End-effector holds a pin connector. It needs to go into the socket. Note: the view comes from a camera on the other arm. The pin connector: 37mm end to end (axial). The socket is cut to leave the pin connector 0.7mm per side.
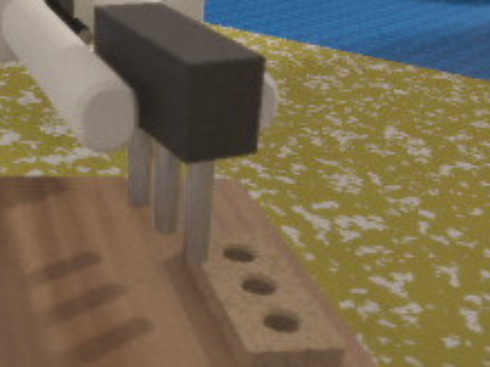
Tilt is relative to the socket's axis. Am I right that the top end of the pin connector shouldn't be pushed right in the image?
No
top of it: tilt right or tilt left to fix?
right
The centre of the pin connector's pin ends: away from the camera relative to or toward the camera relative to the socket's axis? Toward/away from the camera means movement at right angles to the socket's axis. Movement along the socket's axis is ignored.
away
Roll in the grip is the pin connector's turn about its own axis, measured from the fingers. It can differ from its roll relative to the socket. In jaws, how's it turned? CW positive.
-5.8°
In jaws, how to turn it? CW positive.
+5.8°
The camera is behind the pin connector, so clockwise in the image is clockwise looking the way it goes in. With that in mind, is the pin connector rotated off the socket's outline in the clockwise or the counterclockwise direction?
It's rotated off in the counterclockwise direction.
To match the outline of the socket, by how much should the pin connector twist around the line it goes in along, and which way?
Clockwise, 12.5°.
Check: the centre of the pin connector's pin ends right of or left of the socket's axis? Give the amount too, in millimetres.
left, 18.5 mm
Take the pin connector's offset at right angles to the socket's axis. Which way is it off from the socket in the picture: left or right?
Left
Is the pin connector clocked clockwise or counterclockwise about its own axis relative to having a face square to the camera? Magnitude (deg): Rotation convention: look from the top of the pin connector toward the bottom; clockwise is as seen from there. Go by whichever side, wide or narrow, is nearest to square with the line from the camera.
counterclockwise, 26.9°
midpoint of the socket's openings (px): x=258, y=284
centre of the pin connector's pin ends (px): x=166, y=228
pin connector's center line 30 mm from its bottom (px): x=171, y=68
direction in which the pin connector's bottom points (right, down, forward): [-0.05, 0.84, 0.54]
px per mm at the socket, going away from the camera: 2.7
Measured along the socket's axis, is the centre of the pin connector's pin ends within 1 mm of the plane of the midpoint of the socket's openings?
no
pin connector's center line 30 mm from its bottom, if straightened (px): x=185, y=69
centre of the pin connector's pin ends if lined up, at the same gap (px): x=262, y=264
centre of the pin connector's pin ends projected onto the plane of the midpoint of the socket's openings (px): x=163, y=247
